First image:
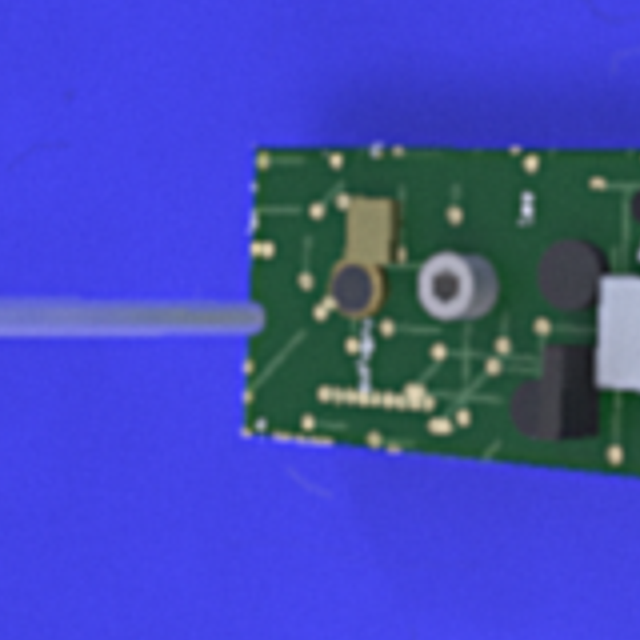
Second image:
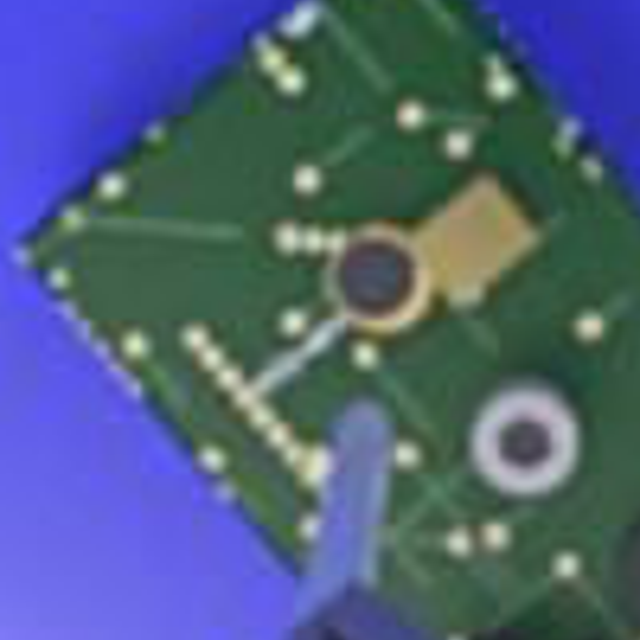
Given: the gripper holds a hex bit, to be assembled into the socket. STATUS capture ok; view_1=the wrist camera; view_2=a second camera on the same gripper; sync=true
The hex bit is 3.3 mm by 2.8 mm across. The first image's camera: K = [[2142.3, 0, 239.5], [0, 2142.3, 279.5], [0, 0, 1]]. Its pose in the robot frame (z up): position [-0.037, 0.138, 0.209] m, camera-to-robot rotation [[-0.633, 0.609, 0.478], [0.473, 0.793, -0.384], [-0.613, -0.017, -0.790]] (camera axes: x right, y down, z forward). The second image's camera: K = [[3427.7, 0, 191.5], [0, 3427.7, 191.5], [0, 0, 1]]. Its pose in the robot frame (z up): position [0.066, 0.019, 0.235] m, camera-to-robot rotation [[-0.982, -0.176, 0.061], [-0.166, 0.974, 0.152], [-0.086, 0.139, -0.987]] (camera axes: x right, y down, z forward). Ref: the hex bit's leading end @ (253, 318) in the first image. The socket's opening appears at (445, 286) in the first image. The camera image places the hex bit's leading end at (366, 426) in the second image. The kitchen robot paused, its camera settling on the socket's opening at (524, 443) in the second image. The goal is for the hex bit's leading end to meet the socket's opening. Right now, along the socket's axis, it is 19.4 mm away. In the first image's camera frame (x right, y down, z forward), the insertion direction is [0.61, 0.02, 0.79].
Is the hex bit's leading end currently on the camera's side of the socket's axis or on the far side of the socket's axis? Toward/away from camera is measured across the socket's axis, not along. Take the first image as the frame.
Far side
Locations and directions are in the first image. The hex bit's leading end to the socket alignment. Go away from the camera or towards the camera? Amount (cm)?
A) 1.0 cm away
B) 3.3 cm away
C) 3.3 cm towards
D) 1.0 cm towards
D
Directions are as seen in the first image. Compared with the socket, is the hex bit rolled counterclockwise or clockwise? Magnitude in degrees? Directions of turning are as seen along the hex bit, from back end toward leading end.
Hard to tell from this view: somewhere between 8.0 degrees clockwise and 22.0 degrees counterclockwise. I'd look again from closer, or from another side.
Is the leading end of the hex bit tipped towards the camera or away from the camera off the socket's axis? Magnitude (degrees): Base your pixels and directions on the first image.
0.0 degrees
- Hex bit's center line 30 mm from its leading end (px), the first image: (46, 317)
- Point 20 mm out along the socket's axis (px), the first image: (333, 283)
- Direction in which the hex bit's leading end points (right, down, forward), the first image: [0.61, 0.02, 0.79]
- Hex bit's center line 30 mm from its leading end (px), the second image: (343, 552)
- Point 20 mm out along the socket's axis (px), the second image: (528, 516)
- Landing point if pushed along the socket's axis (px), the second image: (377, 363)
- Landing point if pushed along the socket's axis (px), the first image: (364, 318)
